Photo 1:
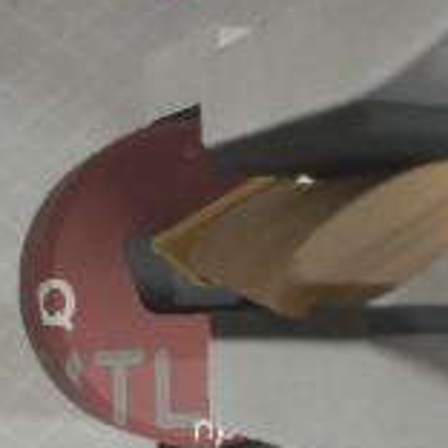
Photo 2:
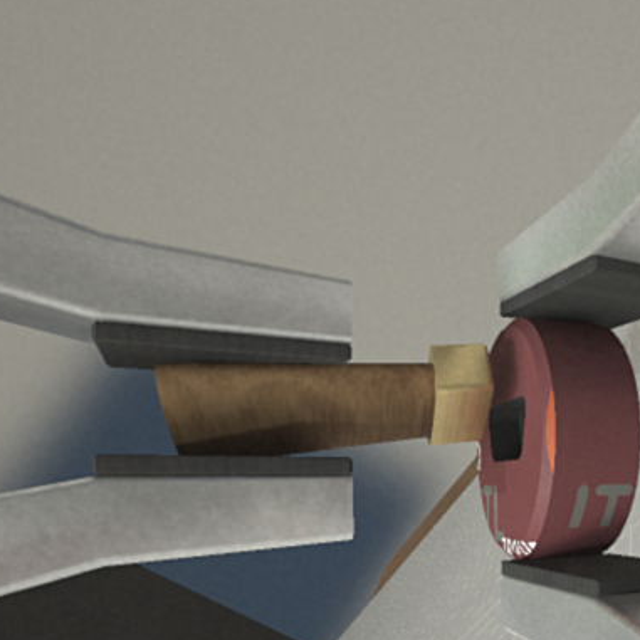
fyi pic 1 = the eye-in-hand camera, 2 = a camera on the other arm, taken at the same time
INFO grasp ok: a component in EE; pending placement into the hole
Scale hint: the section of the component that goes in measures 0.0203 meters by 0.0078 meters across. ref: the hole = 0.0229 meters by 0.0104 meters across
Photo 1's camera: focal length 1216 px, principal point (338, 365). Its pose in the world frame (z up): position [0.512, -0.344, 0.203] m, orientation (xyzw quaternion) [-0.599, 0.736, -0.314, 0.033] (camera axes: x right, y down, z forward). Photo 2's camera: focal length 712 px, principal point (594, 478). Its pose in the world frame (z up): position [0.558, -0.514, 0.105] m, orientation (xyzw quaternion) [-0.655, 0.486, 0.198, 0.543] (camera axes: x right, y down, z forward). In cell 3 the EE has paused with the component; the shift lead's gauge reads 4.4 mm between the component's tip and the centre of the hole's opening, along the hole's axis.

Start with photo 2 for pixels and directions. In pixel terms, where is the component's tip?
(482, 398)
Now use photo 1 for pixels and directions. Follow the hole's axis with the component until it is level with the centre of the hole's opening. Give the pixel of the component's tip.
(220, 230)
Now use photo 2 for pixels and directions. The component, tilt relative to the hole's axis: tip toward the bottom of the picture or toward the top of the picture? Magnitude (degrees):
up, 6°
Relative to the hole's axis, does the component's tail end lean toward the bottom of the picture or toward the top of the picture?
down
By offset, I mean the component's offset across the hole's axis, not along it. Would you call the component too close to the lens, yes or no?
Yes
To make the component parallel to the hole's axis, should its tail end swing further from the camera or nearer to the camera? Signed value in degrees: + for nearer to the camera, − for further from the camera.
1
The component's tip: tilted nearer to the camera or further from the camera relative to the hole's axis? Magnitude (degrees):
nearer, 1°
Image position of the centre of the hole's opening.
(505, 431)
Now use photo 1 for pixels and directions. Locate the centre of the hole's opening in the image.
(212, 273)
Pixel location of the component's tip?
(231, 227)
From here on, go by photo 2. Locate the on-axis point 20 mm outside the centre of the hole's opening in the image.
(387, 428)
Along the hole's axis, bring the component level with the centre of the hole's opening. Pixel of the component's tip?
(507, 399)
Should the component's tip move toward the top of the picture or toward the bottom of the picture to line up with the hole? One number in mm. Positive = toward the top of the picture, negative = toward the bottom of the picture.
-5.6
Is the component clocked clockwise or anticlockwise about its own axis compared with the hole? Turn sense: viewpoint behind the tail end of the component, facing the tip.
anticlockwise
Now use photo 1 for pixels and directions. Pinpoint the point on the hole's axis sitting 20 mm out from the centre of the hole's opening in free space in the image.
(267, 265)
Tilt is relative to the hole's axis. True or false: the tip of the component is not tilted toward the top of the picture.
False
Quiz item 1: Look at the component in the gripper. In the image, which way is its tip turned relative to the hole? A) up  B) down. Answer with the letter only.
A
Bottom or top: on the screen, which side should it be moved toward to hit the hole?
bottom
